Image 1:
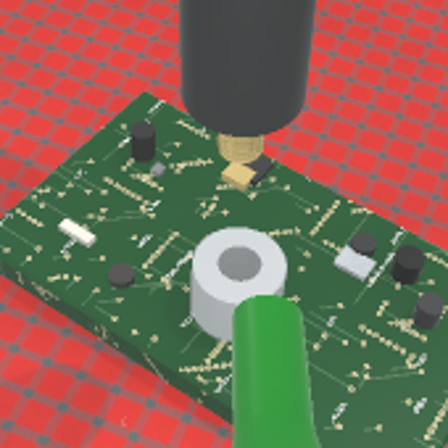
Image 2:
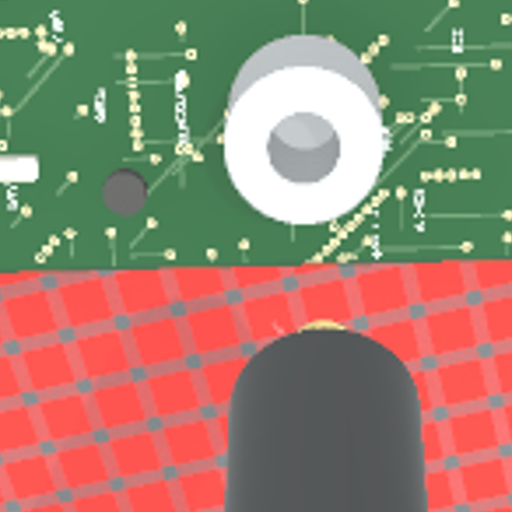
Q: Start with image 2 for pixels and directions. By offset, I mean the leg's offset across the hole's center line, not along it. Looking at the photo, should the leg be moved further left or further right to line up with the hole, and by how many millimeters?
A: Further left, 3 mm
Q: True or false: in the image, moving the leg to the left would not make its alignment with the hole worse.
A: True
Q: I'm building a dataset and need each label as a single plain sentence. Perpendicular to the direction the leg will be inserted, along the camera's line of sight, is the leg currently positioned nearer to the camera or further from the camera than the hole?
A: It is positioned further from the camera.
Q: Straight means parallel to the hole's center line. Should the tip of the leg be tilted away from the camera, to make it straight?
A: Yes
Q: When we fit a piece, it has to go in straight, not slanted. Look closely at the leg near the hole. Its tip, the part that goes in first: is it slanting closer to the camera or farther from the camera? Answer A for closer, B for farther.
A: A
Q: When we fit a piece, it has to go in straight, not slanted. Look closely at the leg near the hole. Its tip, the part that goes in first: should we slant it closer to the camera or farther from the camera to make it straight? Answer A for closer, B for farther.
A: B
